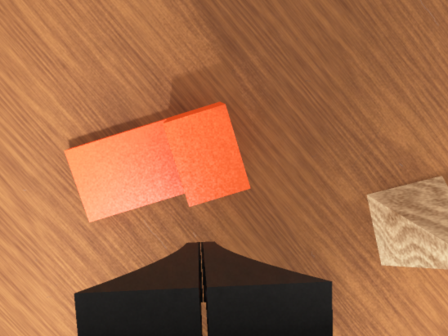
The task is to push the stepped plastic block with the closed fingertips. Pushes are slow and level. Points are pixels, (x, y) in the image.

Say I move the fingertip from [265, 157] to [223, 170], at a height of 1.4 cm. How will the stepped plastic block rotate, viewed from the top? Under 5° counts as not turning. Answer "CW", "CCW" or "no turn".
CW
